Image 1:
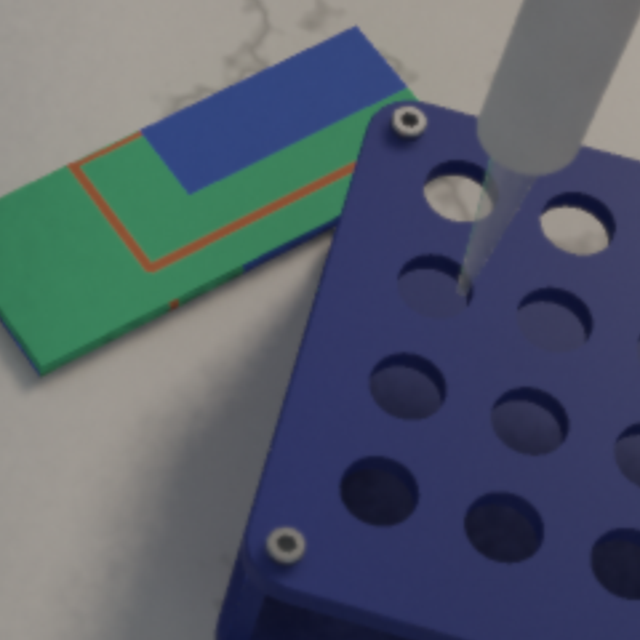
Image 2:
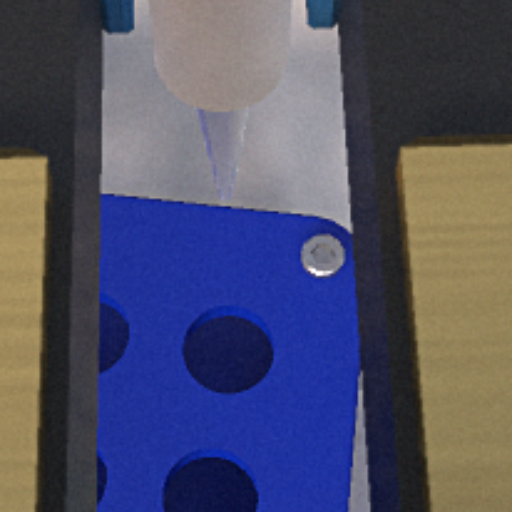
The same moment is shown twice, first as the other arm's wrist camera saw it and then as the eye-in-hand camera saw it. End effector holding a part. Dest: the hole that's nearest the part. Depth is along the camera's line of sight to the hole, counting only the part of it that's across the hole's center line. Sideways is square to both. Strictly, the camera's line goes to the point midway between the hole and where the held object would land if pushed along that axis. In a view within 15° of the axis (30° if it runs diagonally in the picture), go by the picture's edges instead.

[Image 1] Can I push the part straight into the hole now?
Yes. It's lined up and straight, so slide it straight in.
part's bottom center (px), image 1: (461, 291)
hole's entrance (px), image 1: (379, 490)
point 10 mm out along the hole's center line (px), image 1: (395, 452)
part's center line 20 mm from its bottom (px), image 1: (509, 178)
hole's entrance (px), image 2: (228, 348)
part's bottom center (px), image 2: (225, 195)
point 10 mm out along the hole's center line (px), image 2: (227, 319)
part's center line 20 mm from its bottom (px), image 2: (222, 94)
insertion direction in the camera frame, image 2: [0.00, 0.50, 0.87]
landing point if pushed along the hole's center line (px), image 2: (229, 354)
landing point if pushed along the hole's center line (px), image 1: (379, 486)
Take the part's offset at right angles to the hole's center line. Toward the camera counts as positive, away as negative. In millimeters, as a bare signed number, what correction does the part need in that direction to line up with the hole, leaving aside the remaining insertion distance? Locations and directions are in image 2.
-0.7
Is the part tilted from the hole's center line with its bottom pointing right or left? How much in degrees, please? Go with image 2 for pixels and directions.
0°
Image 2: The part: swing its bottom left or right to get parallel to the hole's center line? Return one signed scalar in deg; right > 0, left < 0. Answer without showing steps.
0
